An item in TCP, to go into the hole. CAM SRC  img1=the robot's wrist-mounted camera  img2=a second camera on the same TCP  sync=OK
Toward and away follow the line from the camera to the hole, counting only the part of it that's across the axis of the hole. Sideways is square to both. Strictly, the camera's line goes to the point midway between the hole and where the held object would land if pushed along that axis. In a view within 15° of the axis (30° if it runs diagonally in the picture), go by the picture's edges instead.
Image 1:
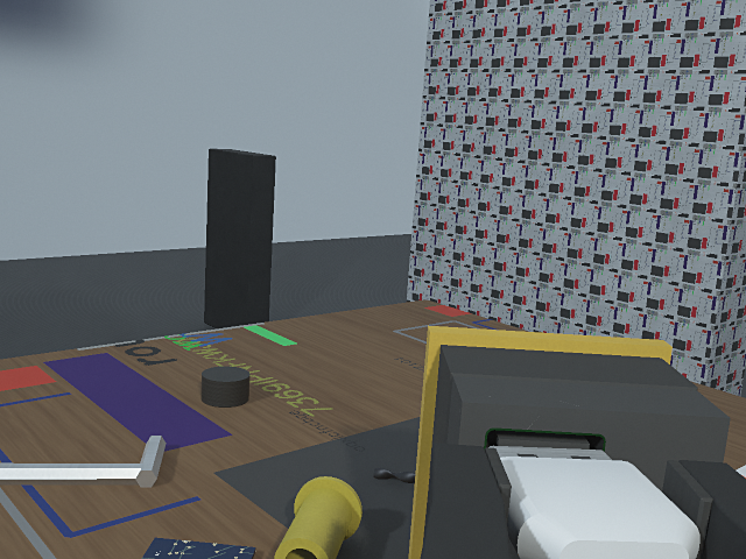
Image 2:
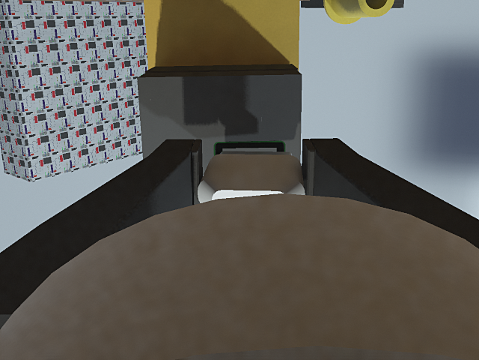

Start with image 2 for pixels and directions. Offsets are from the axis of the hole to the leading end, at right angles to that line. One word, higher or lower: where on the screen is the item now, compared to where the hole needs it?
lower

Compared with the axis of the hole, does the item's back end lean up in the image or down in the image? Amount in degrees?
Down, 2°

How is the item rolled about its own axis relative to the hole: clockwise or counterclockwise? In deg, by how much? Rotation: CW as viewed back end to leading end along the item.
Clockwise, 1°

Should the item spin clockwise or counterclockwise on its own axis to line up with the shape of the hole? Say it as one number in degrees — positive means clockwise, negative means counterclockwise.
-1

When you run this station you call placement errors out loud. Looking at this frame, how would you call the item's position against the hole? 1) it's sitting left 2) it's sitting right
2

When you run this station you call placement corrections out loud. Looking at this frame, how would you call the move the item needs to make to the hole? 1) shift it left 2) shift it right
1

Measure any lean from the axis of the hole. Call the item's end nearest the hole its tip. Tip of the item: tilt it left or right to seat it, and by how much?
Left by 4°

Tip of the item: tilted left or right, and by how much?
Right by 4°
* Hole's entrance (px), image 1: (544, 446)
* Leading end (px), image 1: (545, 461)
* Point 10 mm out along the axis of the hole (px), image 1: (555, 466)
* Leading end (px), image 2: (256, 159)
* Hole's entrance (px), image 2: (249, 150)
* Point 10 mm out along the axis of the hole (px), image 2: (250, 157)
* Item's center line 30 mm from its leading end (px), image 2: (251, 189)
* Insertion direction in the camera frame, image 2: [0.01, -0.29, 0.96]
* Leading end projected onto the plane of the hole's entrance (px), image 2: (255, 152)
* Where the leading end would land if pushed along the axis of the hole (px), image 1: (535, 442)
